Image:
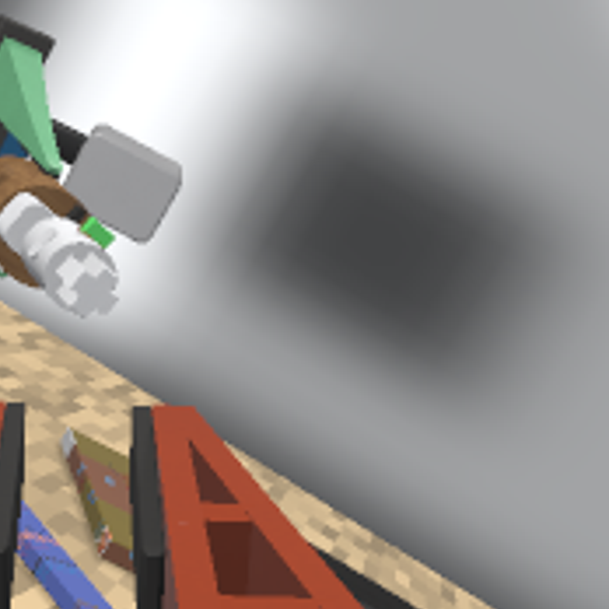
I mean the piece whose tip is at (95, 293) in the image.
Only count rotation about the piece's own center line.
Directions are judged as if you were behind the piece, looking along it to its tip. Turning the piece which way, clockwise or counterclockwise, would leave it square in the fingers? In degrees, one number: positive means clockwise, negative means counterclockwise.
17.1
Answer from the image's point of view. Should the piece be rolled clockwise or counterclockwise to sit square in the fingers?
Counterclockwise
